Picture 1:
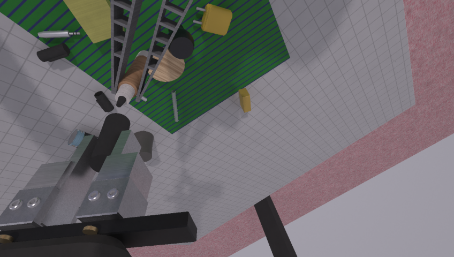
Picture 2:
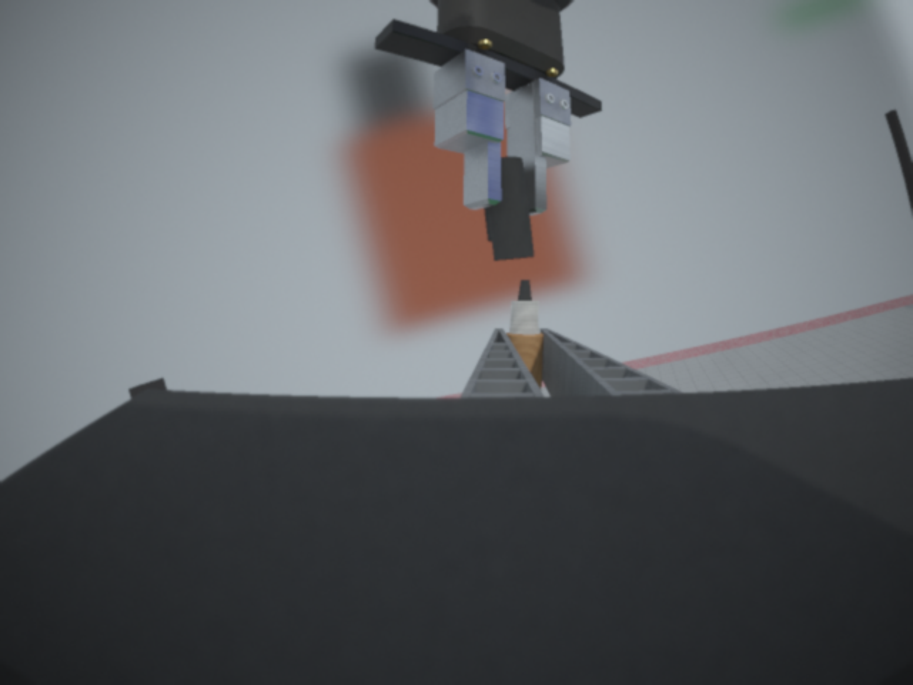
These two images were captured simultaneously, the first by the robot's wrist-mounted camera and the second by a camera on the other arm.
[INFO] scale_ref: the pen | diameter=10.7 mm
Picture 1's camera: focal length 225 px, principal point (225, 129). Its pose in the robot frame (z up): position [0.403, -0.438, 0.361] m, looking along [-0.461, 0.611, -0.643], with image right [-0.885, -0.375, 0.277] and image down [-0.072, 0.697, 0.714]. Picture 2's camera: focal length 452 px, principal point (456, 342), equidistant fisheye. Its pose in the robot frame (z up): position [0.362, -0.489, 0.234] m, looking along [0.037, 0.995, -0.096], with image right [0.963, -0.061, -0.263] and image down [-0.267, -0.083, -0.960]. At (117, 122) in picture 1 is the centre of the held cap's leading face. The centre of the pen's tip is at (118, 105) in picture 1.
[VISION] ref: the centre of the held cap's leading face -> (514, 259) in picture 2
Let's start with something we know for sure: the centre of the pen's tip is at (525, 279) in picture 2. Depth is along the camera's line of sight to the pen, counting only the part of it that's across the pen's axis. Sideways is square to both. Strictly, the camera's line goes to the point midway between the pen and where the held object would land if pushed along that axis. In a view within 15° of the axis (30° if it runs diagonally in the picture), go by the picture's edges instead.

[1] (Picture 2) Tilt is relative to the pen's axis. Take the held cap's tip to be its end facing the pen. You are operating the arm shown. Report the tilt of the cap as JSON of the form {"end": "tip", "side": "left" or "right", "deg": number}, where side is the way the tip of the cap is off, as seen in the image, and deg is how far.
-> {"end": "tip", "side": "right", "deg": 6.7}
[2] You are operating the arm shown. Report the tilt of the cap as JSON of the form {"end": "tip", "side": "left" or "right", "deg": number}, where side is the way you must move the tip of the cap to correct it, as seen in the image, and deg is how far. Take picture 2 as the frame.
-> {"end": "tip", "side": "left", "deg": 6.7}
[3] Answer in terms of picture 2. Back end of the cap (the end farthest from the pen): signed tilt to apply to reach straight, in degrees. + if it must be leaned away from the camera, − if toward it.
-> 5.9°
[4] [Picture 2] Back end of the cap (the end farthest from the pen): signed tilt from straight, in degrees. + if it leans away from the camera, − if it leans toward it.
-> -5.9°
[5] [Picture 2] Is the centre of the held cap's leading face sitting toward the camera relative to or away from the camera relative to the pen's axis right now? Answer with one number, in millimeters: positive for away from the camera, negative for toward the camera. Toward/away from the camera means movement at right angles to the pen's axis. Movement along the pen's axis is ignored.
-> 7
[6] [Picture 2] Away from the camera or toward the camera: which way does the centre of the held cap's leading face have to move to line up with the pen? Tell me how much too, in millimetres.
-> toward, 7 mm
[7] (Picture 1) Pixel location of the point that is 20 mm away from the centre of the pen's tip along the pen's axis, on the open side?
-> (107, 124)
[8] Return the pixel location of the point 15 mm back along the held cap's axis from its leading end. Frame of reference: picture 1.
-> (113, 137)
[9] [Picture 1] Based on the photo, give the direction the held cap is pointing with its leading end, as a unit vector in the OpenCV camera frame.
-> [-0.18, -0.63, 0.75]
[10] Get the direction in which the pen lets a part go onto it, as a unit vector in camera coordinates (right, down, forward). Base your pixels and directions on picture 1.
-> [-0.03, -0.66, 0.75]
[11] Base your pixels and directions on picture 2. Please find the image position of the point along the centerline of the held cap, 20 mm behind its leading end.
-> (508, 205)
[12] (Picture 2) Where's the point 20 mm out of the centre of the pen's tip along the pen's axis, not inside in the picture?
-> (525, 224)
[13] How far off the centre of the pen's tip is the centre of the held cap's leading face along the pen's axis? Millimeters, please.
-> 8 mm
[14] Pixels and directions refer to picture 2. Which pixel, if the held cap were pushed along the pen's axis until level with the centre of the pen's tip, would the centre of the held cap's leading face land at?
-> (514, 280)
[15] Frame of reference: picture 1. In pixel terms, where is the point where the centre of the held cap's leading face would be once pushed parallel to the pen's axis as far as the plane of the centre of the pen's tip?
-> (121, 115)
